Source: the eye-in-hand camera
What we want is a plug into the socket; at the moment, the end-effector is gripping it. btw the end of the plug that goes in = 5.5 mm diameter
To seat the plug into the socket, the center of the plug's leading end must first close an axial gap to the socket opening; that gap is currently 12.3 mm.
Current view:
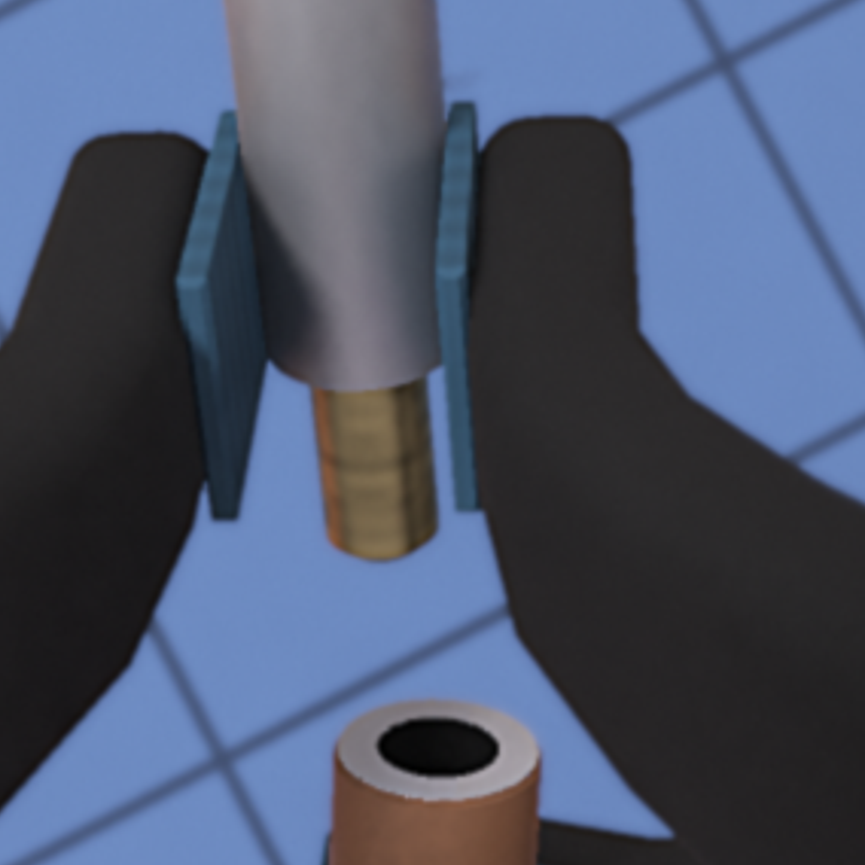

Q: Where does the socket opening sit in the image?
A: (438, 747)
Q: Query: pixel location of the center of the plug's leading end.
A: (384, 540)
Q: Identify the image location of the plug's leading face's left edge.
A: (343, 542)
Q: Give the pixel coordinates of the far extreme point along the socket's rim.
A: (439, 717)
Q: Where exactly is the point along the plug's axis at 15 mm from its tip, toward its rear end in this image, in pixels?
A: (356, 261)
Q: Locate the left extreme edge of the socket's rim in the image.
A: (376, 745)
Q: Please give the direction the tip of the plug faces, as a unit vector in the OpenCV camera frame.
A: [0.04, 0.85, 0.53]
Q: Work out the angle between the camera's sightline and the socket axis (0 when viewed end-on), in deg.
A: 60
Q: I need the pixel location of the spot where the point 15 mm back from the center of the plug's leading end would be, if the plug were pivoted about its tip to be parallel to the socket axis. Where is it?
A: (395, 239)
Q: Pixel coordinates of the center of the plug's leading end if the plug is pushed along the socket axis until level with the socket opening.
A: (375, 766)
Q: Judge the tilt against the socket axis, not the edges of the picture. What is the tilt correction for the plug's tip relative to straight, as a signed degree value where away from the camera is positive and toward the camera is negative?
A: -9°
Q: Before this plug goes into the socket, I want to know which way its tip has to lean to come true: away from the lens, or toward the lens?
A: Toward the lens
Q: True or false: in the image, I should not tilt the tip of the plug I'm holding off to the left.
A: False
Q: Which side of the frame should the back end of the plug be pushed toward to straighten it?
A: Right
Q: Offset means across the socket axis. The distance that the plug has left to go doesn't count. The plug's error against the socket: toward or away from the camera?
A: Toward
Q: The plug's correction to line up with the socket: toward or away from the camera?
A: Away
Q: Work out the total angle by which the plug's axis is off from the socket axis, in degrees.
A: 11
